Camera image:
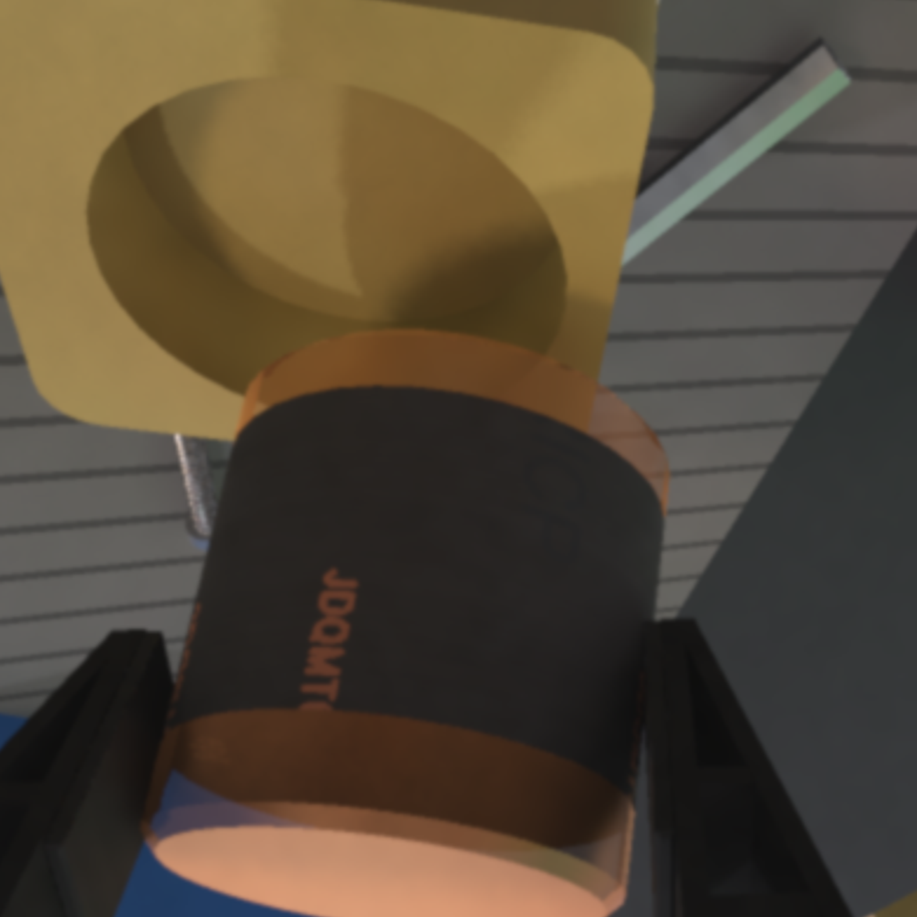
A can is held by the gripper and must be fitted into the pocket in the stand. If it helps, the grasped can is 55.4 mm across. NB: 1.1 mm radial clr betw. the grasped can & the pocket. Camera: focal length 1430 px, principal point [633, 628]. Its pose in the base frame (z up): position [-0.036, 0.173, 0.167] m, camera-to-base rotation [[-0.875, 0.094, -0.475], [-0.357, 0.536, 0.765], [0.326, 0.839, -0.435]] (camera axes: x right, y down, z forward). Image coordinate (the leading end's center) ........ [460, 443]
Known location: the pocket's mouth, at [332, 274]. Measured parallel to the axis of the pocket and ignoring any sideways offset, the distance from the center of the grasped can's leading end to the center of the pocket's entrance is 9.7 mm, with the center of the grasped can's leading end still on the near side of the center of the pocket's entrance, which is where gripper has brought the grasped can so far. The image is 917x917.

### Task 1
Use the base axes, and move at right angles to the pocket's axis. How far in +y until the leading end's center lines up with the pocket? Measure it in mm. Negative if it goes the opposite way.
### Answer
-13.7
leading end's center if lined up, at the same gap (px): [320, 334]
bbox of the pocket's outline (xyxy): [86, 77, 567, 423]
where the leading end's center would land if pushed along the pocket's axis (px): [467, 386]
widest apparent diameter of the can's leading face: 399 px
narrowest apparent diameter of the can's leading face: 192 px
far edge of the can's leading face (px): [440, 525]
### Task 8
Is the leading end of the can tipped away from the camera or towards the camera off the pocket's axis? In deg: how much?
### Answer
8.8° towards
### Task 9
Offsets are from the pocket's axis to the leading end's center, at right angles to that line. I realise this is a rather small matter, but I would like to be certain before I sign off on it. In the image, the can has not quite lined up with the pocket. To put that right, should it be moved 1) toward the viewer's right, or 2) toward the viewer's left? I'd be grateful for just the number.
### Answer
2
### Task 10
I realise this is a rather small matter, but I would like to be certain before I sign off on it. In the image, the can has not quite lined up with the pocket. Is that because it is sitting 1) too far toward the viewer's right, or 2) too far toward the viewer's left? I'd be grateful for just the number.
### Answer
1
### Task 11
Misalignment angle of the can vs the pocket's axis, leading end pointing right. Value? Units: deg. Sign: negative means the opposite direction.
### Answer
1.9
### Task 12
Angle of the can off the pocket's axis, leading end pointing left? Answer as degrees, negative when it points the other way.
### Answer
-1.9
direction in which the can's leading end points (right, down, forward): [0.10, -0.92, 0.38]
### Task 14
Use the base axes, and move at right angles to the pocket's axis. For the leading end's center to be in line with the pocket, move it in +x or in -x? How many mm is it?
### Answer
19.8 mm +x
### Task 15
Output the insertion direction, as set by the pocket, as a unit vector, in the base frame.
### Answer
[-0.35, -0.08, -0.93]
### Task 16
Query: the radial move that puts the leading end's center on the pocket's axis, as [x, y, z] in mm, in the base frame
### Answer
[19.8, -13.7, -6.3]
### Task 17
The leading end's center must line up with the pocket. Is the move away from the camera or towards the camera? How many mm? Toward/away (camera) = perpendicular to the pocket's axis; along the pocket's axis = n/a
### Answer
16.2 mm towards
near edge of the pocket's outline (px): [348, 84]
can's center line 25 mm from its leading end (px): [430, 618]
